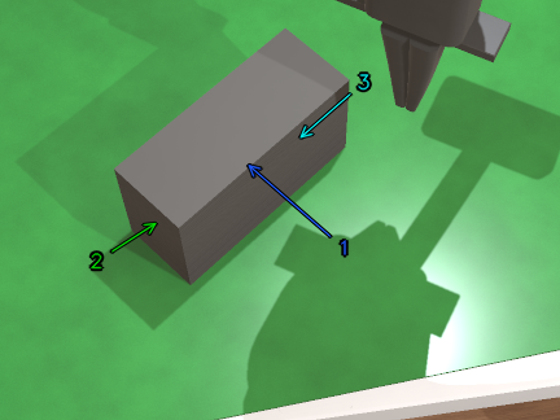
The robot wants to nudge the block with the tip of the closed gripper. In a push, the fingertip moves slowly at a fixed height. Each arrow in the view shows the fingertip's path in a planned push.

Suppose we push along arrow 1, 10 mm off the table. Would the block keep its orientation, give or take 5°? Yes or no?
No
